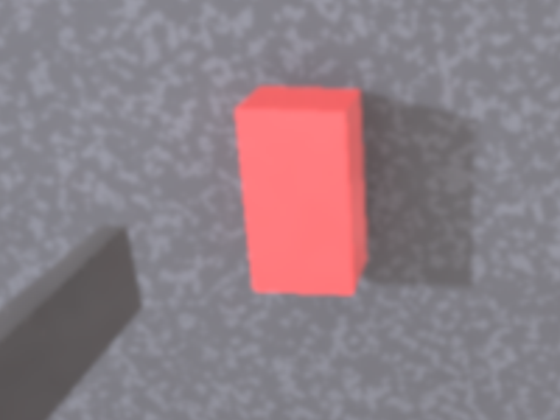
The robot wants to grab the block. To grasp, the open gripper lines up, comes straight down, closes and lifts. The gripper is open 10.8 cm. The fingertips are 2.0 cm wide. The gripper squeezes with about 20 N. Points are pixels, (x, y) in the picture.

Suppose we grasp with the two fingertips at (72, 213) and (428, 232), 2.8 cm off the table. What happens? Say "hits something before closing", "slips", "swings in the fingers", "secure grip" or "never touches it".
never touches it
